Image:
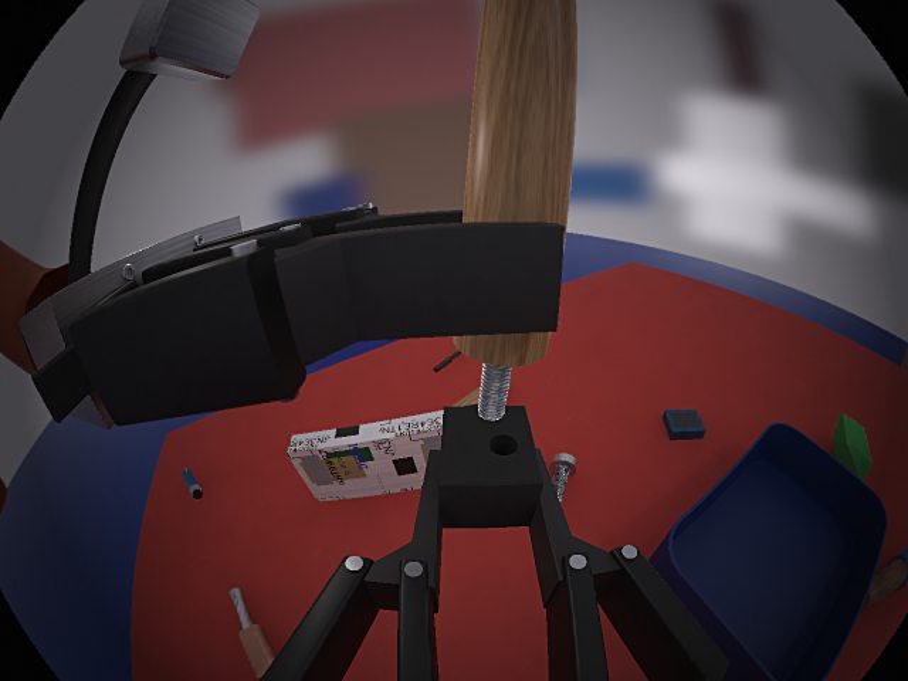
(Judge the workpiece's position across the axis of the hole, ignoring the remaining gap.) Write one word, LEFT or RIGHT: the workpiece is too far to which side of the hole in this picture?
LEFT
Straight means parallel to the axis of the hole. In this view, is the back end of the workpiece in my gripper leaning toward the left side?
No
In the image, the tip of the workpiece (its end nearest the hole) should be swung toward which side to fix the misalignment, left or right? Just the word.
right
